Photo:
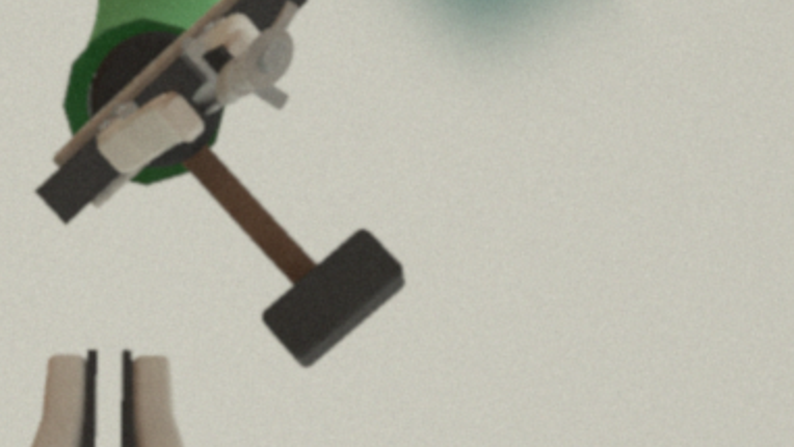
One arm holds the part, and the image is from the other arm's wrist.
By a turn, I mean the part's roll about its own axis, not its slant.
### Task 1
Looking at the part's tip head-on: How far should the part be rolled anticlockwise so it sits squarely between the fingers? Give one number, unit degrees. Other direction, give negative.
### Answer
-16
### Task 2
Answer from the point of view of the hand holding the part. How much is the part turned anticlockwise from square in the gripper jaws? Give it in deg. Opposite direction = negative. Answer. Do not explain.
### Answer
-16
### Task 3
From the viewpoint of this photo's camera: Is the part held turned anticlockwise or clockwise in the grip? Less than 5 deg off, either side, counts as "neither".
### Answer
Anticlockwise
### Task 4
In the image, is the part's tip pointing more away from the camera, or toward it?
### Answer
Toward
